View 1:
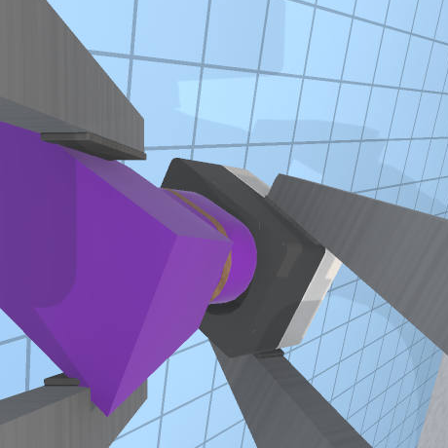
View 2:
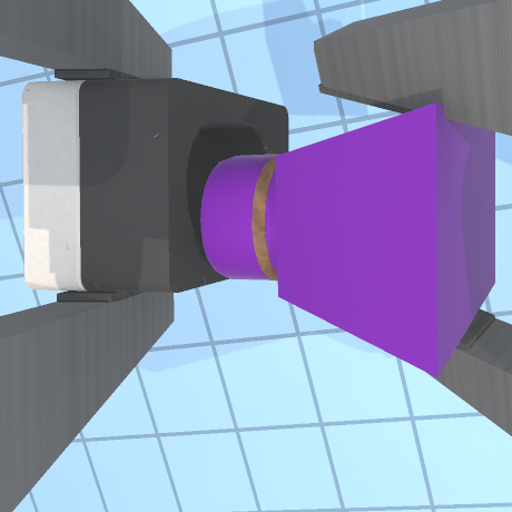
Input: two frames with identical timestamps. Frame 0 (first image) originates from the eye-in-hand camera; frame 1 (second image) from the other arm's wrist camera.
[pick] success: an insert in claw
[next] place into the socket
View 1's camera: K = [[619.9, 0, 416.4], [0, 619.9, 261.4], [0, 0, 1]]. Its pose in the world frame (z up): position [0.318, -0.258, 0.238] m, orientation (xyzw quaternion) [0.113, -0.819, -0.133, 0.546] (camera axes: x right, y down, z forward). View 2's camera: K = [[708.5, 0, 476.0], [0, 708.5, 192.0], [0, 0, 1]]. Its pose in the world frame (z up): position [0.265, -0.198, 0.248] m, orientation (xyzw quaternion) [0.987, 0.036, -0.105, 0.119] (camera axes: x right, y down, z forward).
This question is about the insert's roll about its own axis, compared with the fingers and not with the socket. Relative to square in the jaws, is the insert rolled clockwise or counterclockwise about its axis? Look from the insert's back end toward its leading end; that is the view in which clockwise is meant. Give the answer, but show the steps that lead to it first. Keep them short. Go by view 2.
Across its leading end, its midline runs from (245, 157) to (248, 268)
Square in the fingers, that would run from (232, 165) to (260, 256)
So it's rolled about 29° clockwise
=> clockwise
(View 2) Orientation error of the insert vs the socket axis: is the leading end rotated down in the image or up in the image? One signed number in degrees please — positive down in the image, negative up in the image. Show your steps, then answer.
Leading end at (246, 213)
30 mm back along its center line: (420, 215)
If it were straight, that would be at (420, 213)
The difference has a component of 2.0 px down in the image
At about 6.14 px/mm, that's 2.0 / 6.14 = 0.3 mm
Its back end leans asin(0.3 / 30) = 1° that way, so its leading end points up in the image
=> -1
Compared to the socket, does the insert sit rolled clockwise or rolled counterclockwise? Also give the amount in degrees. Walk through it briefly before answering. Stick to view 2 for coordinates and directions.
Across its leading end, its midline runs from (245, 157) to (248, 268)
Matched to the socket, that would run from (247, 157) to (246, 268)
So it's rolled about 4° counterclockwise
=> 4 deg counterclockwise
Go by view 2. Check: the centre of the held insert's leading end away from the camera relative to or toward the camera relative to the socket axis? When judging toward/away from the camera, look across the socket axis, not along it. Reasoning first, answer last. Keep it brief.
View 2: leading end at (246, 213), socket at (239, 185)
View 1: leading end at (209, 246), socket at (202, 255)
Let g be the gap along the axis, d the offset away from view 2's camera, and s the offset downward in view 2
s ≈ 4.8 mm
In view 2 it looks 1.2 mm out along the axis: 0.89 g + 0.45 d - 0.01 s = 1.2
In view 1 it looks -2.0 mm across the axis (down is positive): -0.55 d - 0.83 s = -2.0
Solving: g = 3.2 mm, d = -3.6 mm
=> toward
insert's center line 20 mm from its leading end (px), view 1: (134, 244)
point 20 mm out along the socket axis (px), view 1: (129, 255)
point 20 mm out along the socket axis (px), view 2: (349, 184)
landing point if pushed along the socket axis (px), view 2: (228, 213)
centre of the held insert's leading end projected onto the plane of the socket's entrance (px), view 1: (220, 246)
